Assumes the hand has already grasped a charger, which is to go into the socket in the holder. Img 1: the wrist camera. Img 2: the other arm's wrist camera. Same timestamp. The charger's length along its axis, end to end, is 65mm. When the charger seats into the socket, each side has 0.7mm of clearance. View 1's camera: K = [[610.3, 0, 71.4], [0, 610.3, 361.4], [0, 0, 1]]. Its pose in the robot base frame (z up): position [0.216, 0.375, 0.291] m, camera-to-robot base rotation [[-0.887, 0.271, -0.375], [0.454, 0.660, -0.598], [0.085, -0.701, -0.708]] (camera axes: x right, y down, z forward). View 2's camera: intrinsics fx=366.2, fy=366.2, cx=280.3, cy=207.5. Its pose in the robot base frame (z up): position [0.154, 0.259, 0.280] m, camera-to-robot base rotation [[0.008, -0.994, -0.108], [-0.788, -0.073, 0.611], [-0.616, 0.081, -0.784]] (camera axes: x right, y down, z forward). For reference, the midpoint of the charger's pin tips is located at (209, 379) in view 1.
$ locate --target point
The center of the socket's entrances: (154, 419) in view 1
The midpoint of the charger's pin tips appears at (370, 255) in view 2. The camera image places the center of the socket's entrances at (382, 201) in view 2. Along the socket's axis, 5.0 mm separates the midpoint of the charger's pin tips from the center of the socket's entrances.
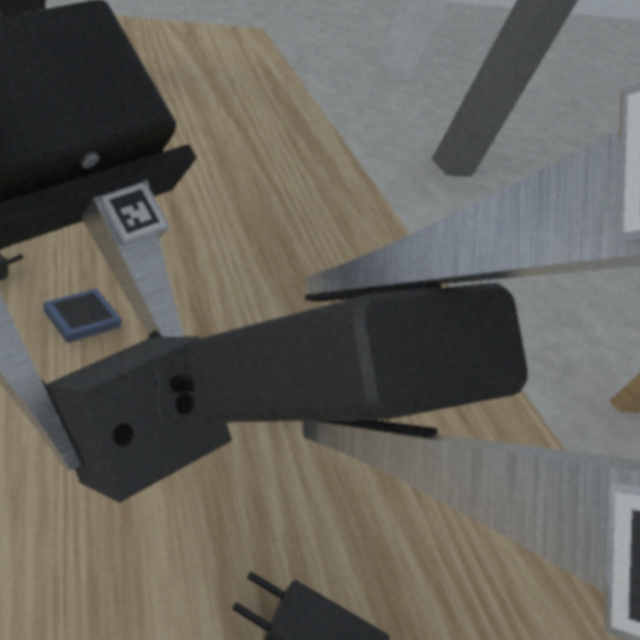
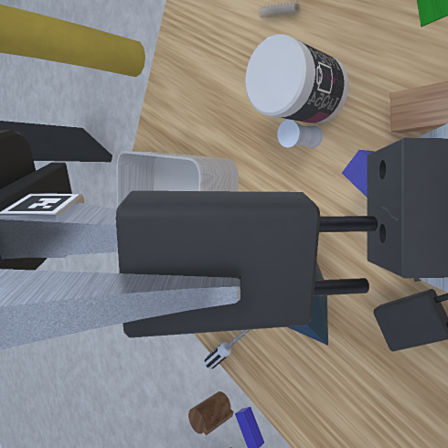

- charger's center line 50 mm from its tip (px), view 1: (369, 357)
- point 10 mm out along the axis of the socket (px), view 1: (176, 423)
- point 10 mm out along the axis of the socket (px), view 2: (349, 201)
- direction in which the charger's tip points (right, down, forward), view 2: [0.98, 0.00, 0.20]
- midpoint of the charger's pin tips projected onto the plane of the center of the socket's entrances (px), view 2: (388, 255)
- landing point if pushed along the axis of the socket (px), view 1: (197, 378)
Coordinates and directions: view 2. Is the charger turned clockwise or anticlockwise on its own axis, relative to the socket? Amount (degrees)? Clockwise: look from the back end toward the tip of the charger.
clockwise, 16°
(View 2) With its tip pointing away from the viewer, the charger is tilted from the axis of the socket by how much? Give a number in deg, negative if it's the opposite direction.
8
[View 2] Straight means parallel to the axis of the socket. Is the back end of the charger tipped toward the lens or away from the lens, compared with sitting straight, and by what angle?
Toward the lens, 8°
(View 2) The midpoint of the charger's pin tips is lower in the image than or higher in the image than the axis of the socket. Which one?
lower
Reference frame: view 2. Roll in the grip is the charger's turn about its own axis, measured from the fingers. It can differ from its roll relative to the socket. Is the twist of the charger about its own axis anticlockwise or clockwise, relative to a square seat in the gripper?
anticlockwise
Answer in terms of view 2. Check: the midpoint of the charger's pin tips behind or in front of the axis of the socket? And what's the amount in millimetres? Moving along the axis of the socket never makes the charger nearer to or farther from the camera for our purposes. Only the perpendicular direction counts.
in front, 3.7 mm
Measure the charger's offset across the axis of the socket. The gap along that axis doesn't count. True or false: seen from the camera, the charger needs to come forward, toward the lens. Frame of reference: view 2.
False
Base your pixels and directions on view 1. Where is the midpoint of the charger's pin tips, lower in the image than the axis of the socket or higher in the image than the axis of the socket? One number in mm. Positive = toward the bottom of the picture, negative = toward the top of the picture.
-11.6
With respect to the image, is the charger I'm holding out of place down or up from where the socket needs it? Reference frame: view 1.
up
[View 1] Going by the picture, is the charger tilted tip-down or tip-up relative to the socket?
tip-down
